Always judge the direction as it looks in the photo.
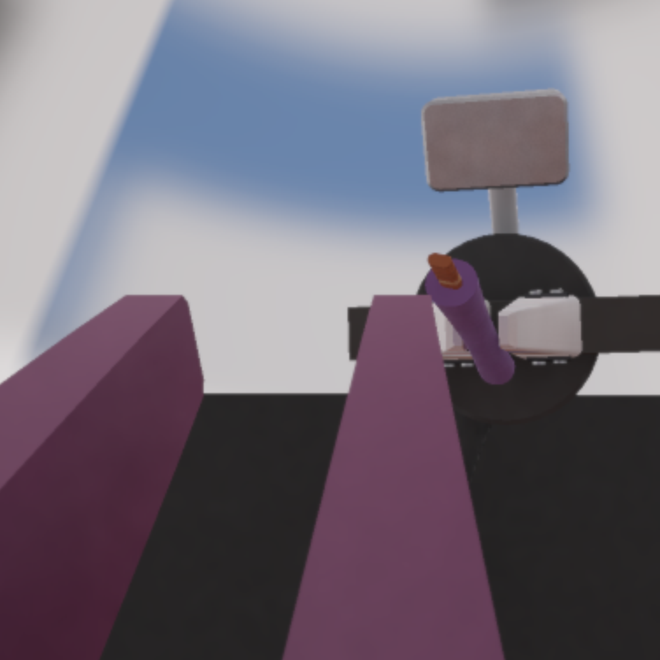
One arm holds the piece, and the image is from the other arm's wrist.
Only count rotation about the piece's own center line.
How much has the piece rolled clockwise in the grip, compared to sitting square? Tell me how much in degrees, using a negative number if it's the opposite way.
17

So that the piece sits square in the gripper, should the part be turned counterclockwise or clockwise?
counterclockwise
